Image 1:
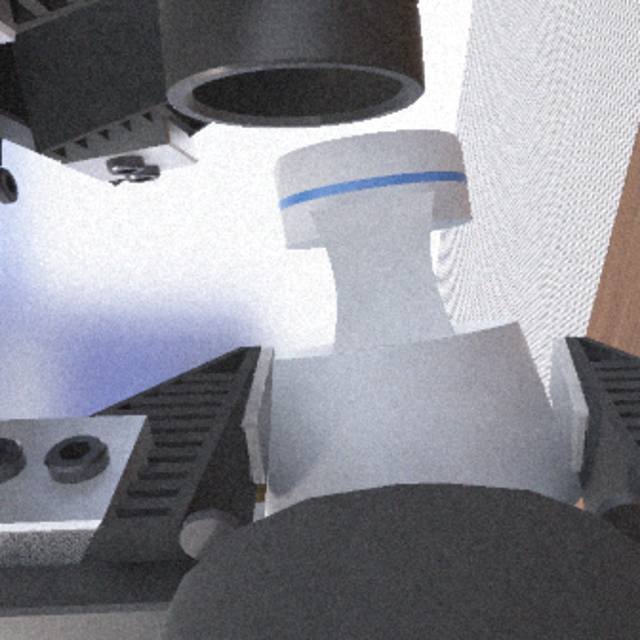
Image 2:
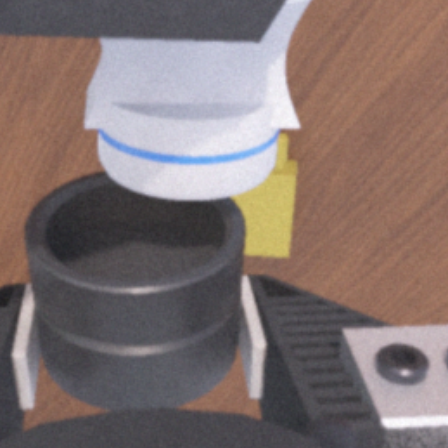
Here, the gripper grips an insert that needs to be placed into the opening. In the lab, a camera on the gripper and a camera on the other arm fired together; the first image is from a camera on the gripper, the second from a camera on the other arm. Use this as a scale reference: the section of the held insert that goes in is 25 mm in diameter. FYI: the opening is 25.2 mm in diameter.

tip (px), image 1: [366, 150]
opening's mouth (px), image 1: [300, 100]
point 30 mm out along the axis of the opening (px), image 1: [321, 346]
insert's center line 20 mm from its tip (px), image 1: [390, 301]
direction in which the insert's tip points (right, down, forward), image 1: [-0.15, -0.98, -0.11]
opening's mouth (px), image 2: [135, 221]
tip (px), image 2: [187, 161]
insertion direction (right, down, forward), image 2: [-0.01, 0.77, 0.63]
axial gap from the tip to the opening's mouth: 5 mm
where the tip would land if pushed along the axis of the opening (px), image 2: [186, 192]
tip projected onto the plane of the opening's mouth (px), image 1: [363, 111]
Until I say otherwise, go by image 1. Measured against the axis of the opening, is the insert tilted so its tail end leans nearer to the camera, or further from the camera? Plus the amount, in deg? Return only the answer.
1° further
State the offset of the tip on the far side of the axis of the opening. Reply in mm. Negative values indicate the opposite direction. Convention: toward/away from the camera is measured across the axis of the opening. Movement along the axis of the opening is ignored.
7
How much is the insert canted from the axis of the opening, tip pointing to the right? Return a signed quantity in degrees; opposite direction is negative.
-5
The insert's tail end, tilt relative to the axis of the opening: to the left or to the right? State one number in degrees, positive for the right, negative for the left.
5
